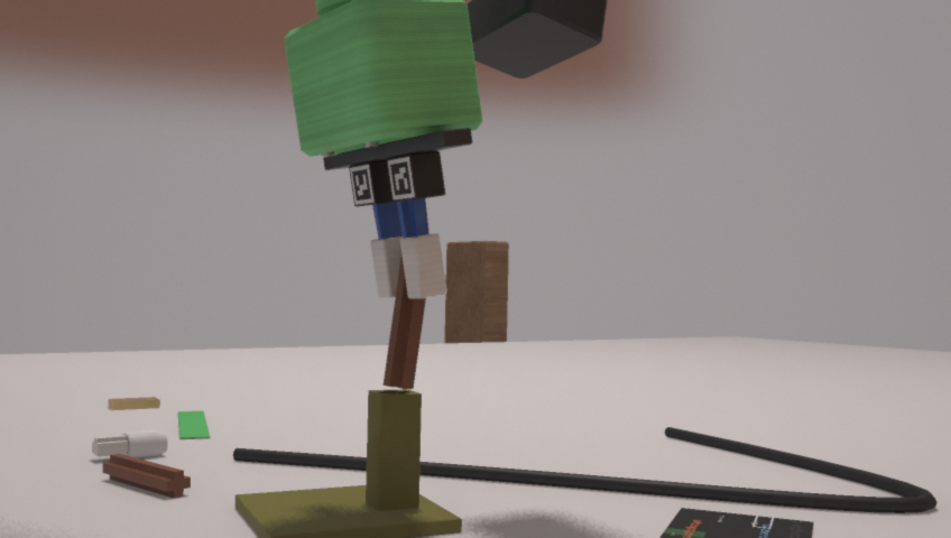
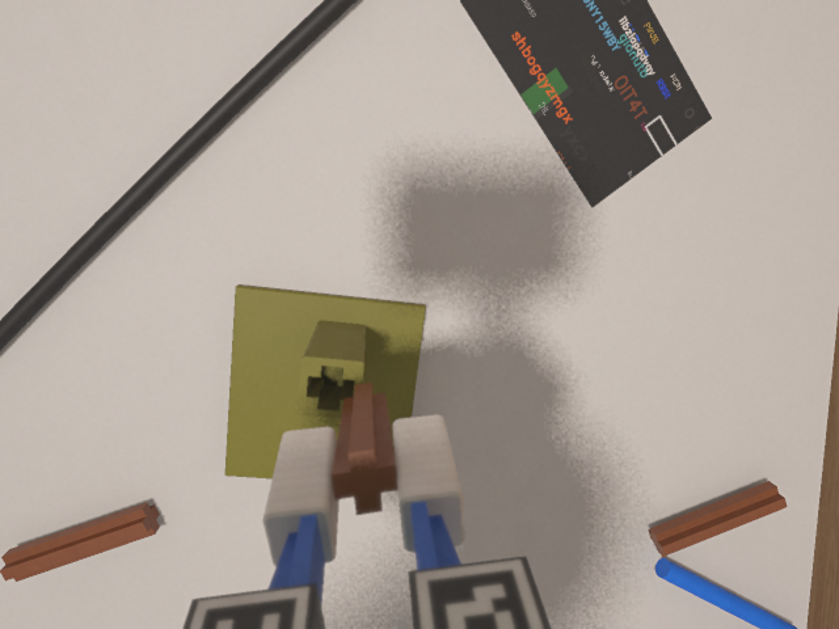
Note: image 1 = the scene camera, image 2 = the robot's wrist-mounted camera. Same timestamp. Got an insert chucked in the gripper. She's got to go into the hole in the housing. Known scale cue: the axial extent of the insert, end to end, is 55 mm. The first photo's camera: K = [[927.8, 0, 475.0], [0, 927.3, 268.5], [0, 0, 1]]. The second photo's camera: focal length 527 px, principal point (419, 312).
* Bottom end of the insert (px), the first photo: (398, 387)
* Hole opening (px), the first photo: (394, 392)
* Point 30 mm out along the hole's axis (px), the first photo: (396, 318)
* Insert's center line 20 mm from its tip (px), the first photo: (405, 337)
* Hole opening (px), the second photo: (330, 388)
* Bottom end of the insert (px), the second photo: (366, 403)
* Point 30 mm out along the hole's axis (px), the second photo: (320, 434)
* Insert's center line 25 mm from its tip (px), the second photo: (365, 430)
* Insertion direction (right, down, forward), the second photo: [-0.09, -0.21, 0.97]
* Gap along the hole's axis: 3 mm
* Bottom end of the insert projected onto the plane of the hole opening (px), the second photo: (366, 399)
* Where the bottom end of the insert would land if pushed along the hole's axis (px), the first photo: (398, 395)

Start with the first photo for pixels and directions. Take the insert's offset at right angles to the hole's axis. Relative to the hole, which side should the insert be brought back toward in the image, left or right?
Left

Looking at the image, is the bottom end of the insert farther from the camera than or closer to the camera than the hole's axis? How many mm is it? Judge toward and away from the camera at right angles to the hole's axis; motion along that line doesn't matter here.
11 mm closer

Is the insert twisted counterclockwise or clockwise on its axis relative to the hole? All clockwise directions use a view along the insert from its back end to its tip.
Counterclockwise

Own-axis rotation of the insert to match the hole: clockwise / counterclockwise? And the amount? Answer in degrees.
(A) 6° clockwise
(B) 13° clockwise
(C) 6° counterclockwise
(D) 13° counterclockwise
B

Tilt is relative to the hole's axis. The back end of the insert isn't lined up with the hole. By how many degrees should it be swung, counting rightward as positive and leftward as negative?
-7°

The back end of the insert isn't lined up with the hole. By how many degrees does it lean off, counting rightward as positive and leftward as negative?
+7°

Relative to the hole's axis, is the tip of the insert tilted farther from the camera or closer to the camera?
Closer

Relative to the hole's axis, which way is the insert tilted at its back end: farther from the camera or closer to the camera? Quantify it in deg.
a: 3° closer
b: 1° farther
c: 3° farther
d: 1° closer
c
